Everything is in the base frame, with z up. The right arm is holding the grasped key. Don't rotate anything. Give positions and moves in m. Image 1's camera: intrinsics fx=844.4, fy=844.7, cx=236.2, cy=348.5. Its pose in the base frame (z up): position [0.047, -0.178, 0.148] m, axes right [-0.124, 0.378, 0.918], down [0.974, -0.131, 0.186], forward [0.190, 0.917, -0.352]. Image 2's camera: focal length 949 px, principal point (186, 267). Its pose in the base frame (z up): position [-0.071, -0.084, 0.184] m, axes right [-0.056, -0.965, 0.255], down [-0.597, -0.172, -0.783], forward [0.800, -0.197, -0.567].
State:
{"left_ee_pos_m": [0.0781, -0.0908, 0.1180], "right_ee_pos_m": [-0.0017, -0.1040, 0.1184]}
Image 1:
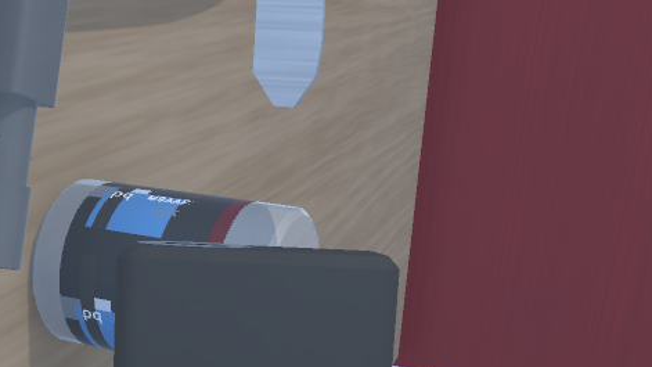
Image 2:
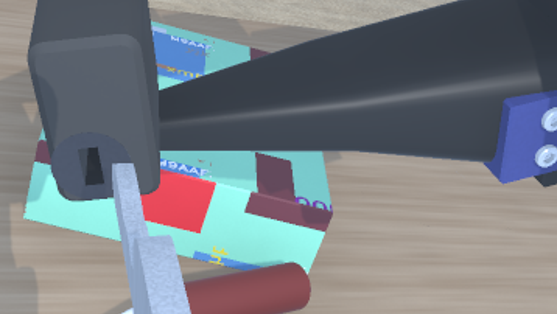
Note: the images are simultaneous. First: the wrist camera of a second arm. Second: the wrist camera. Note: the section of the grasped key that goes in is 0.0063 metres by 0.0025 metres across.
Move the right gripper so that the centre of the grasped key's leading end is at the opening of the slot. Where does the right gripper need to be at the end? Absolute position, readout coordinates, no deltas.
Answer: [0.0131, -0.1014, 0.1093]
